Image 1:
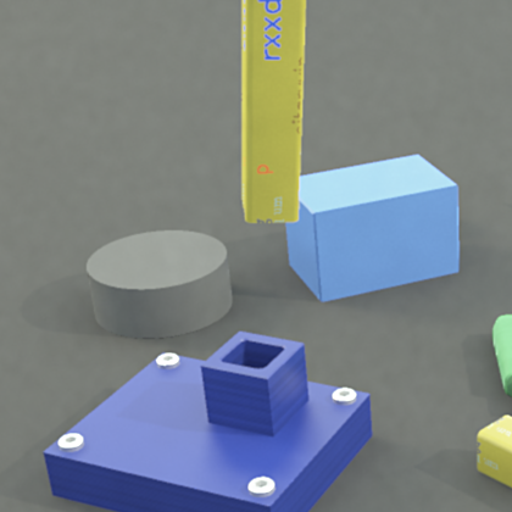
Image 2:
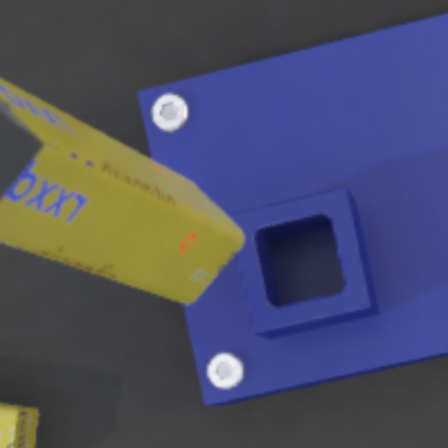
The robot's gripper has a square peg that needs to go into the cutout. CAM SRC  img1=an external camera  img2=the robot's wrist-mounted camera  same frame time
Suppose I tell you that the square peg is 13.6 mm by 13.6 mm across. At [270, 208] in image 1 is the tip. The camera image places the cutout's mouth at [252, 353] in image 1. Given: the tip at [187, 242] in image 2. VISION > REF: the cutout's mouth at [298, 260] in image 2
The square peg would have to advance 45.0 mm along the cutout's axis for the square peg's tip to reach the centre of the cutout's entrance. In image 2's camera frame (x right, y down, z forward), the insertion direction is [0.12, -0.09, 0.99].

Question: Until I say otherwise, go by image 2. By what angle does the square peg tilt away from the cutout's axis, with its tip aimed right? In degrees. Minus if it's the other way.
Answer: 10.8
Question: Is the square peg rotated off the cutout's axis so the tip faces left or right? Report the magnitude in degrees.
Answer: 10.8° right
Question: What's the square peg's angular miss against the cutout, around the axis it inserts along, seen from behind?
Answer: 34.2 degrees counterclockwise
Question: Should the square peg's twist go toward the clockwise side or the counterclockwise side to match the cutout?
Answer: clockwise
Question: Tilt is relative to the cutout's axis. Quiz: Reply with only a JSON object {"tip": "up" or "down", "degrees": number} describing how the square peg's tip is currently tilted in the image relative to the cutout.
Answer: {"tip": "down", "degrees": 3.3}
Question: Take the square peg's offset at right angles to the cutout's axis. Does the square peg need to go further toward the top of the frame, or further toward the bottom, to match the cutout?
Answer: Further toward the top
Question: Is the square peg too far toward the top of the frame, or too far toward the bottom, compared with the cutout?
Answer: Too far toward the bottom
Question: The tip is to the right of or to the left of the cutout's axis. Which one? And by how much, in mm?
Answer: 10 mm left
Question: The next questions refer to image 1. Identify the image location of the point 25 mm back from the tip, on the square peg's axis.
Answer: [271, 121]
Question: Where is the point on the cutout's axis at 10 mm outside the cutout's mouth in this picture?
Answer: [249, 321]
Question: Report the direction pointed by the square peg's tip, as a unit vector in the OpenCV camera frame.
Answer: [-0.10, 0.77, 0.63]
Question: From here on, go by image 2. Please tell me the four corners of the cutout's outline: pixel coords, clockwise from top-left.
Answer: [252, 229], [329, 211], [345, 291], [268, 308]
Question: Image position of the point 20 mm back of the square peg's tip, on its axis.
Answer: [128, 216]
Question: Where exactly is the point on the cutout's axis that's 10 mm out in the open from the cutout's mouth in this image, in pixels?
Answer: [290, 254]
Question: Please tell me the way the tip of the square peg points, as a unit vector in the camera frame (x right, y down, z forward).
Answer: [0.30, -0.03, 0.95]
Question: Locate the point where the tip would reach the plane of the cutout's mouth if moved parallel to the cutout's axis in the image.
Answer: [242, 272]
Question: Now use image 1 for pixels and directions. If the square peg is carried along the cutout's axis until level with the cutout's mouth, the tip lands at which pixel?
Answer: [284, 359]
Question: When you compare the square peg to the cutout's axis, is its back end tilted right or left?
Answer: Right
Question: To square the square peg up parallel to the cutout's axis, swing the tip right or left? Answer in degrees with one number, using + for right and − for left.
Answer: 5.4
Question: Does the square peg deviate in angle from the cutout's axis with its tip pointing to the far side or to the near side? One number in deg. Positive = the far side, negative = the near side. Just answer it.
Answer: 9.9
